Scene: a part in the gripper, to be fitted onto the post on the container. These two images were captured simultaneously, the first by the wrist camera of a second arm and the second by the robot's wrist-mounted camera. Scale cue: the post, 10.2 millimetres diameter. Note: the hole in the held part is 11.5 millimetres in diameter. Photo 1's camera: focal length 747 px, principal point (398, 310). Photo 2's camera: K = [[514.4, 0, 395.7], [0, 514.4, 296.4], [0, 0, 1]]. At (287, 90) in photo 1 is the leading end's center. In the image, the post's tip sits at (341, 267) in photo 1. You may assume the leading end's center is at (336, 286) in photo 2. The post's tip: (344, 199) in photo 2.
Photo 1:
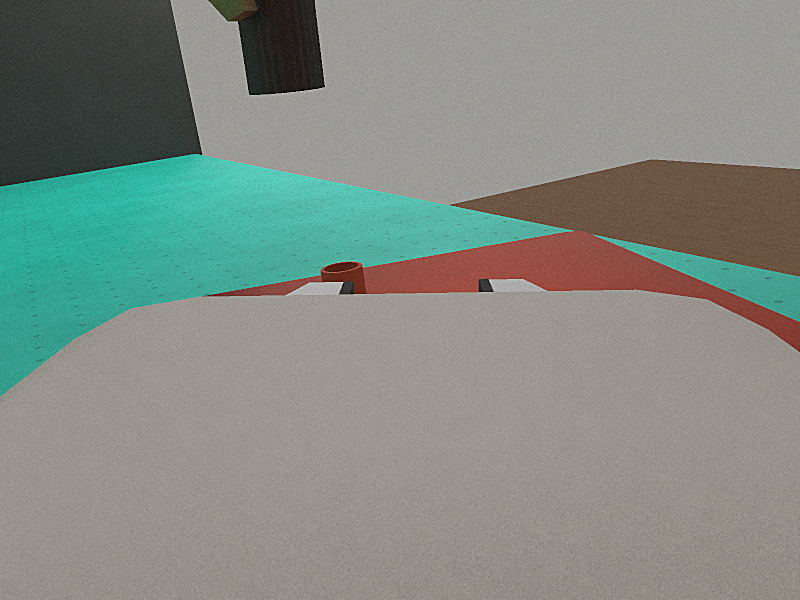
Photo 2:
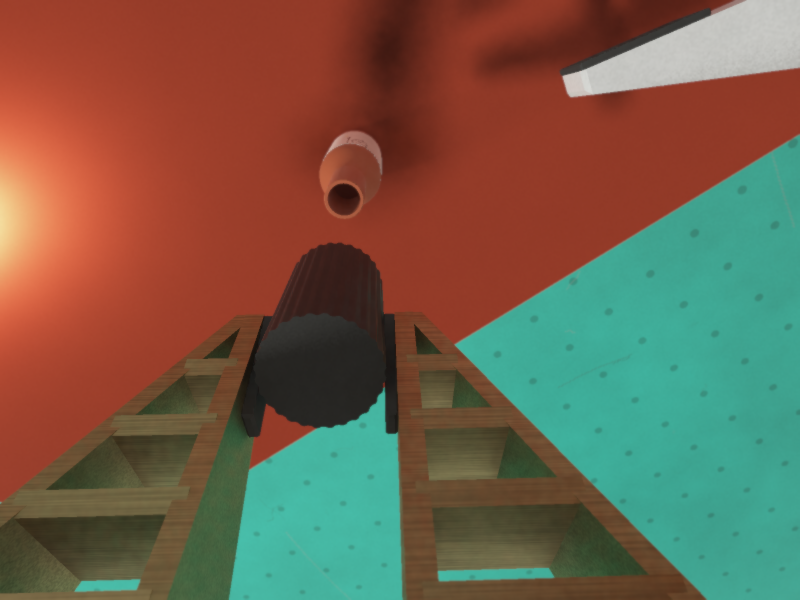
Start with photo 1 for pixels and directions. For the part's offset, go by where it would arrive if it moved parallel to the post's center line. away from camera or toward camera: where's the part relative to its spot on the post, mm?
away from camera, 2.1 mm

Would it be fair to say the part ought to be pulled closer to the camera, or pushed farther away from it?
pulled

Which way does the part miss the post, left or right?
left

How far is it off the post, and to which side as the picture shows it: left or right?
5.8 mm to the left

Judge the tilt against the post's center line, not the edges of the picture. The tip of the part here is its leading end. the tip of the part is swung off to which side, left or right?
left

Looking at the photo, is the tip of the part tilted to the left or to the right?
To the left.

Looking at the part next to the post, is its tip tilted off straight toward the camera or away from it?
Its tip is tilted off away from the camera.

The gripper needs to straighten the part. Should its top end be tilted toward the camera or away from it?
away
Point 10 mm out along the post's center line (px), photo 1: (334, 226)
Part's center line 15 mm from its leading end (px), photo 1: (277, 19)
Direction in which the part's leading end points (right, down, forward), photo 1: [0.09, 0.93, 0.34]
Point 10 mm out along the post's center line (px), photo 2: (341, 209)
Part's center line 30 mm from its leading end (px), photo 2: (321, 366)
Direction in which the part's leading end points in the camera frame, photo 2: [-0.04, -0.37, 0.93]
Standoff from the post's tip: 41.7 mm
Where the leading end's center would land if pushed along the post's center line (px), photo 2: (349, 222)
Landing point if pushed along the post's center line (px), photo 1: (317, 268)

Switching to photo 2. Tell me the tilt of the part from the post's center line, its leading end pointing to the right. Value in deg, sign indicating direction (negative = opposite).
0

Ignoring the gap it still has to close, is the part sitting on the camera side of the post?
No

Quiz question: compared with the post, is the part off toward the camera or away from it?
Away from it
